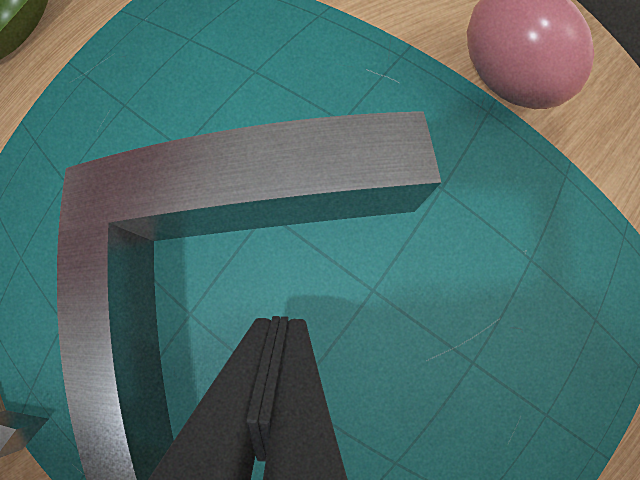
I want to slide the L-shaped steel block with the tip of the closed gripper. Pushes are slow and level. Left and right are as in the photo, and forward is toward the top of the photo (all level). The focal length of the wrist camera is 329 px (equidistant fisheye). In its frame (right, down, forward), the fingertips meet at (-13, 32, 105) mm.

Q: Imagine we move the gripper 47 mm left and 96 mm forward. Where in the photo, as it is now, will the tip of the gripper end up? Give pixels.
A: (181, 98)

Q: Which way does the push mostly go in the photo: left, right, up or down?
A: up

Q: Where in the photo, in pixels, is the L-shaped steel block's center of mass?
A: (176, 261)

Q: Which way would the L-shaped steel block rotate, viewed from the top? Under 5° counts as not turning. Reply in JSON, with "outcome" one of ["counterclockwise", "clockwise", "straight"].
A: {"outcome": "counterclockwise"}
